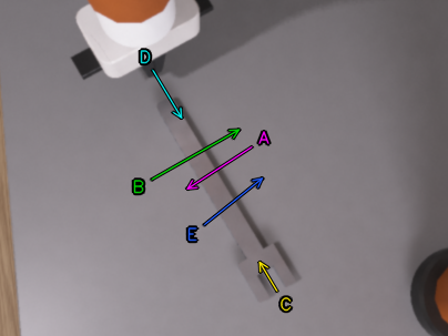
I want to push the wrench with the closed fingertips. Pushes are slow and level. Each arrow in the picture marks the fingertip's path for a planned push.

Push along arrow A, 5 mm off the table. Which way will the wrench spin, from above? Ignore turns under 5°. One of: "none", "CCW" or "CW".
CCW
